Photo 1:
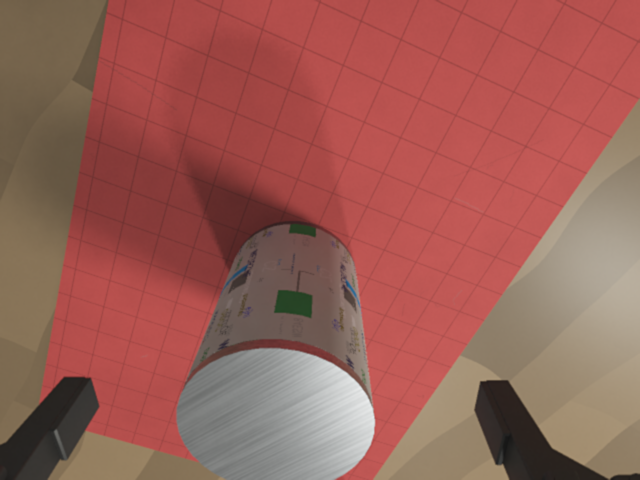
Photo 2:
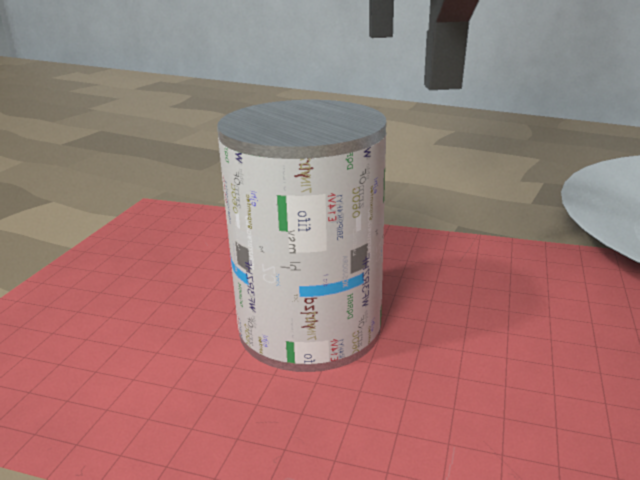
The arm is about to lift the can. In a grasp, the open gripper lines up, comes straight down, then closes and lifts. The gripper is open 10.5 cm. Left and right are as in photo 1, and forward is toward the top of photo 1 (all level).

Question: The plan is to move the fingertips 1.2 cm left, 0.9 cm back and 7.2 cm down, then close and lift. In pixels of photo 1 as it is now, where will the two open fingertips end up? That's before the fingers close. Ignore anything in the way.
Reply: (152, 283) and (394, 284)

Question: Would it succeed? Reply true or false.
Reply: false

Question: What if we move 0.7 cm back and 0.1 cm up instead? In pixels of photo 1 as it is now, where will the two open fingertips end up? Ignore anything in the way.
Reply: (101, 411) and (473, 415)

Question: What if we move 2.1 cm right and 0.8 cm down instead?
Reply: (180, 372) and (541, 375)

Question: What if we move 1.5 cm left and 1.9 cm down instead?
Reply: (76, 346) and (408, 349)
